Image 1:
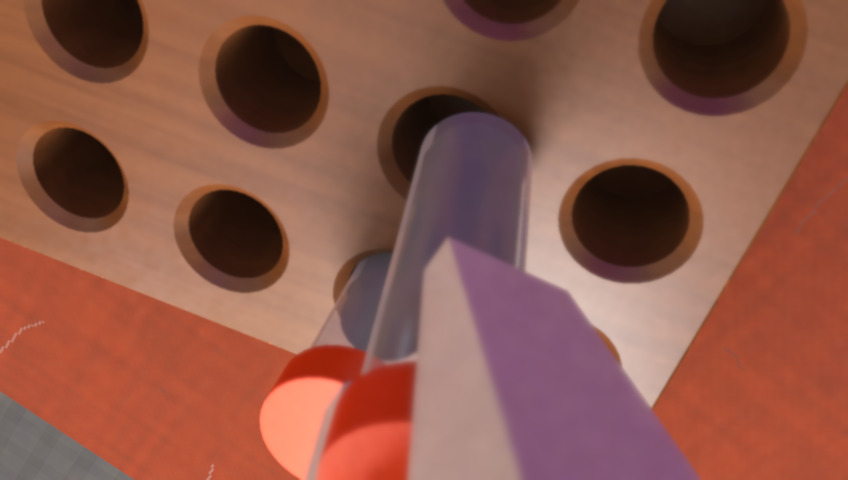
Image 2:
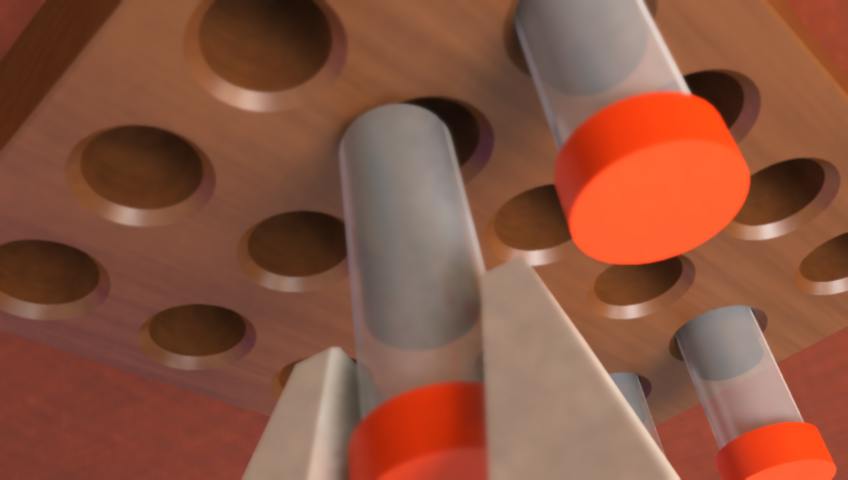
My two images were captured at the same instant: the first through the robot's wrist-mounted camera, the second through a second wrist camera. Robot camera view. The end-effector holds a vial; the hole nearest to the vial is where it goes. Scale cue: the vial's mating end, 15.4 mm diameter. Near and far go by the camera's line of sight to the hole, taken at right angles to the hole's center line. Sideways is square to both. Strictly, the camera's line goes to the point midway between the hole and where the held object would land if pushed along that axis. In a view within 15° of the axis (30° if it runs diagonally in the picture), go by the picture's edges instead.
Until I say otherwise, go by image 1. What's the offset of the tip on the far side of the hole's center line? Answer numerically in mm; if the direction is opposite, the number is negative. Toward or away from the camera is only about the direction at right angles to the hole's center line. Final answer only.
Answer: -2.0

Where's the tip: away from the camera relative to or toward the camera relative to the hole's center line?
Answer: toward

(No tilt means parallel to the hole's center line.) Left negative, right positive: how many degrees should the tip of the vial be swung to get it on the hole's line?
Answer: 8°

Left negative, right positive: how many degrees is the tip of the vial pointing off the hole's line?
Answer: -8°

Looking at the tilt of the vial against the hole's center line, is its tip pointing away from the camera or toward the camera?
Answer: toward

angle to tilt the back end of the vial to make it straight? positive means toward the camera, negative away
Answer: +5°

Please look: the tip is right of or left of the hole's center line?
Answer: right

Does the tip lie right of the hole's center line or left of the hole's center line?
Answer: right
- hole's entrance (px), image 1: [444, 153]
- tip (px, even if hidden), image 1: [476, 158]
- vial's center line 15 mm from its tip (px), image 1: [466, 221]
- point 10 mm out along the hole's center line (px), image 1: [428, 183]
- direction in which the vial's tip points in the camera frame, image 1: [0.14, -0.60, 0.79]
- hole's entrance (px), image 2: [425, 150]
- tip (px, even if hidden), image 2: [395, 148]
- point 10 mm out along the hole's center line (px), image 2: [436, 202]
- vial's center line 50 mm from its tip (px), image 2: [447, 453]
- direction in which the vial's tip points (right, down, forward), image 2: [-0.12, -0.65, 0.75]
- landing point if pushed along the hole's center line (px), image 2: [394, 142]
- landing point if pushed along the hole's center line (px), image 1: [478, 155]
